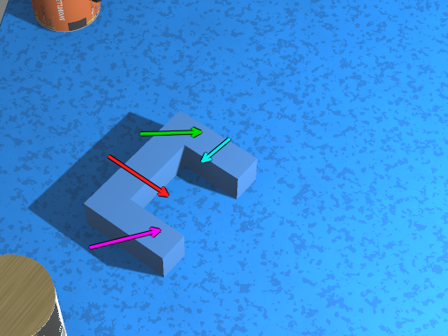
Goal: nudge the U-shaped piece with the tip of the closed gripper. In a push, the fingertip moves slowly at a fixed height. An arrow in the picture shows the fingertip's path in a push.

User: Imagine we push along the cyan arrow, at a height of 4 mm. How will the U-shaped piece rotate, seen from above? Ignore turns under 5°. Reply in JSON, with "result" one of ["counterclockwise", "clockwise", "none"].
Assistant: {"result": "none"}
